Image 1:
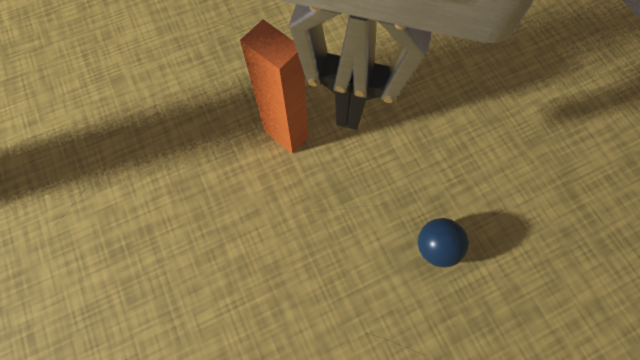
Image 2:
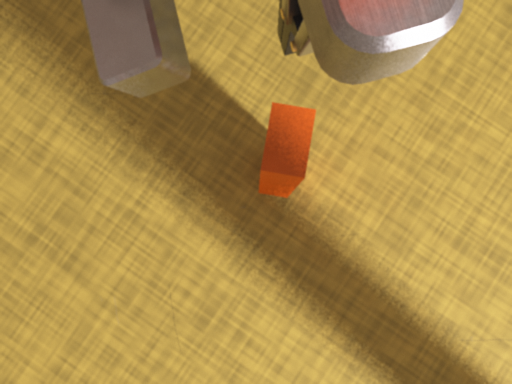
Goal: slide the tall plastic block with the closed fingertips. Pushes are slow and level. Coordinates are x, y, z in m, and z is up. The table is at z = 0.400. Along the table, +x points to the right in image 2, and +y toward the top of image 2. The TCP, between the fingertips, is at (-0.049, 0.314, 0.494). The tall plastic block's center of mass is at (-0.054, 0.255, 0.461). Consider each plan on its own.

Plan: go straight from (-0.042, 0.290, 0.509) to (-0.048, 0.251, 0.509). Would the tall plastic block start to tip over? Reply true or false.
true

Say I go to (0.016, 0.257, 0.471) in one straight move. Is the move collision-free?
Yes.

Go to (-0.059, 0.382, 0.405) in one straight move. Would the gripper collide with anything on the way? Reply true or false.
false

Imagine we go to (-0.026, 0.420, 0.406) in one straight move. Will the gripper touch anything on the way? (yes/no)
yes

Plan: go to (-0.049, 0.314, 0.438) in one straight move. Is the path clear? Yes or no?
Yes
